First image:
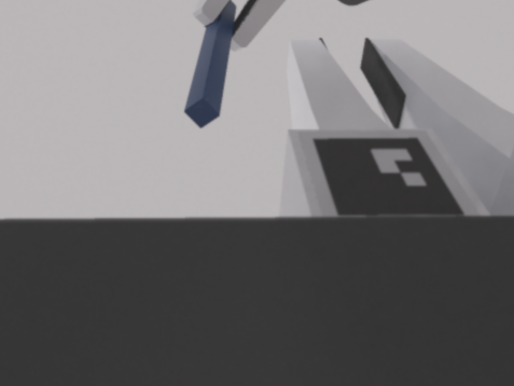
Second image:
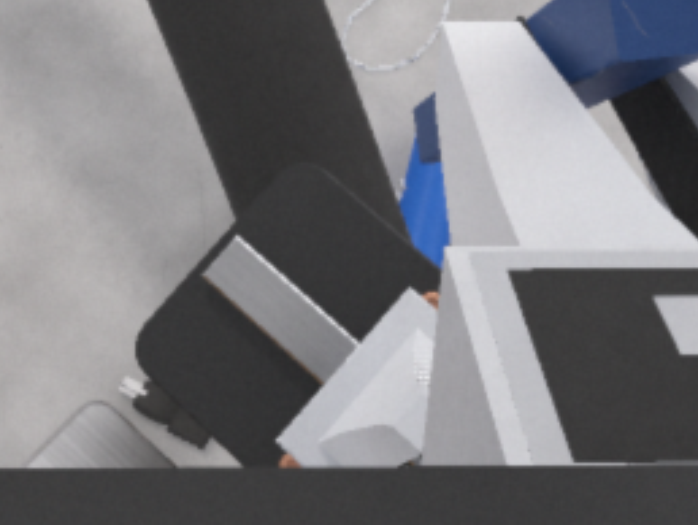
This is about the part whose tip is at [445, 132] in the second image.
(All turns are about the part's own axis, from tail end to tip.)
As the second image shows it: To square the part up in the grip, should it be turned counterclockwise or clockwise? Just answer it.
clockwise
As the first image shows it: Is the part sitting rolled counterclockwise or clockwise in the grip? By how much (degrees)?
6° clockwise
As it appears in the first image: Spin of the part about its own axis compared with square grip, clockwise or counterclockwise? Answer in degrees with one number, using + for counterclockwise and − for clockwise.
-6
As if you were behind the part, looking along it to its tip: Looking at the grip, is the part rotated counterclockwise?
yes
